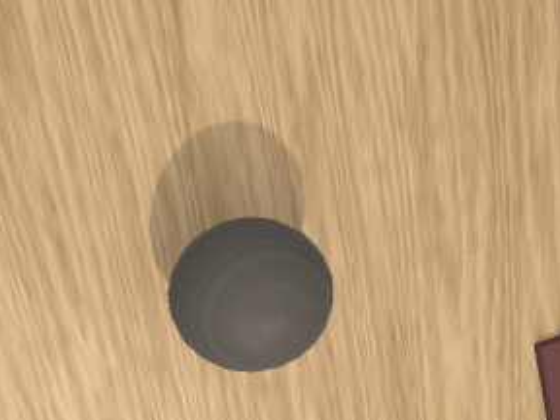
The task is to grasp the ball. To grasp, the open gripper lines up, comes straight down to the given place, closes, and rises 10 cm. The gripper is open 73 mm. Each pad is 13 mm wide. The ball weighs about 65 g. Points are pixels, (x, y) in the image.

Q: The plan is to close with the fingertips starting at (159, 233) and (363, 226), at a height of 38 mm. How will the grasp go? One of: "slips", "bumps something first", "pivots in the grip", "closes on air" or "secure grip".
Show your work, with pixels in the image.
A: Way in: clear.
The fingers overlap it by 11 mm from their tips.
They meet a corner or a slope.
That's too steep for friction to hold.
Answer: slips
